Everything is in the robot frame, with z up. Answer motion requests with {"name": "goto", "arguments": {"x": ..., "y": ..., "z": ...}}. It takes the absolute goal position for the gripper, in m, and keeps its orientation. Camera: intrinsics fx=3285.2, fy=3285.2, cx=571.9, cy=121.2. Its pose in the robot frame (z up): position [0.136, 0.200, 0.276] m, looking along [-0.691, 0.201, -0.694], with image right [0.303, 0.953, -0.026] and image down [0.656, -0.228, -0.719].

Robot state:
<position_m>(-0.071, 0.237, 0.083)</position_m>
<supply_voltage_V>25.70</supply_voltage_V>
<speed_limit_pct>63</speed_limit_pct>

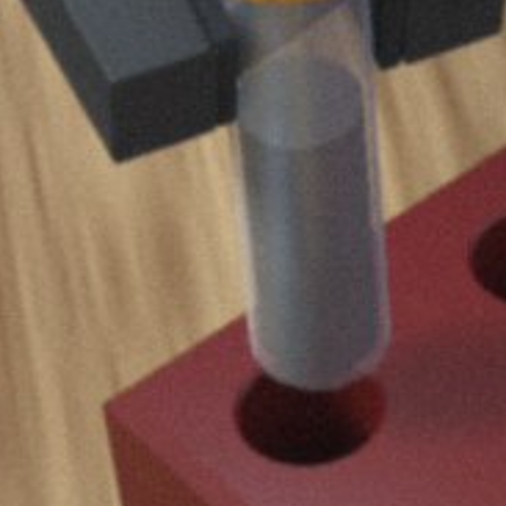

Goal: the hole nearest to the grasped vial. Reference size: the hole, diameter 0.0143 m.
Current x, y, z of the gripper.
(-0.071, 0.237, 0.083)
